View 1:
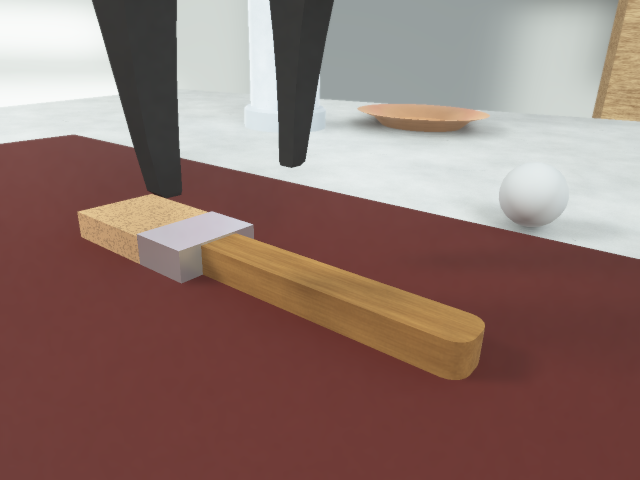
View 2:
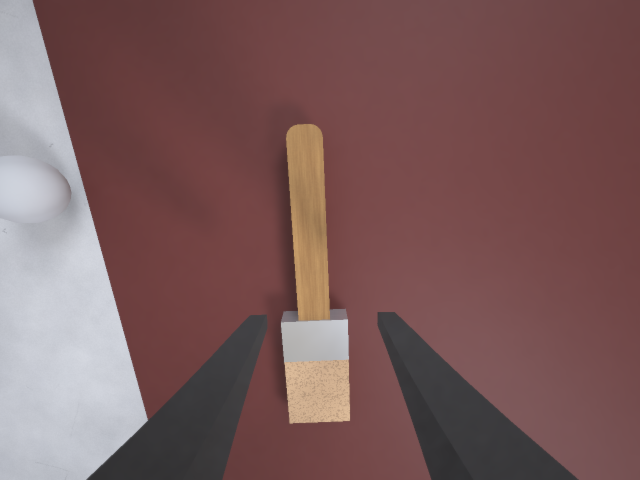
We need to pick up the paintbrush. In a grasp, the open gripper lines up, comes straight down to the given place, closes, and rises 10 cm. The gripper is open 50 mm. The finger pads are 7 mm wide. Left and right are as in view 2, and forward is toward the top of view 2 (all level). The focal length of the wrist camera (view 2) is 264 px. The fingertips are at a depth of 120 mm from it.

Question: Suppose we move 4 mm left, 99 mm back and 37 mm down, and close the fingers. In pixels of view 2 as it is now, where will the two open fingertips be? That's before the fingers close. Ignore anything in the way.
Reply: (279, 425) and (353, 423)

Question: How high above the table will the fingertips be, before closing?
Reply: 3 mm

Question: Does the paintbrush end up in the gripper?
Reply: No.
